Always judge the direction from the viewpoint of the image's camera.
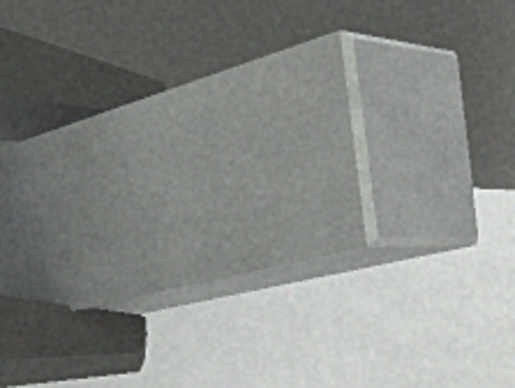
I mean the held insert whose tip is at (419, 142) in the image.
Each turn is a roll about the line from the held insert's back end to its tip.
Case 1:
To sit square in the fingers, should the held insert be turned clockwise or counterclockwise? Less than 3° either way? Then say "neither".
clockwise
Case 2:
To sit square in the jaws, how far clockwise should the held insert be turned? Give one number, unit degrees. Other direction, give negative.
19
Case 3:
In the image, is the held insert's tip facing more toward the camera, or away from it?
toward
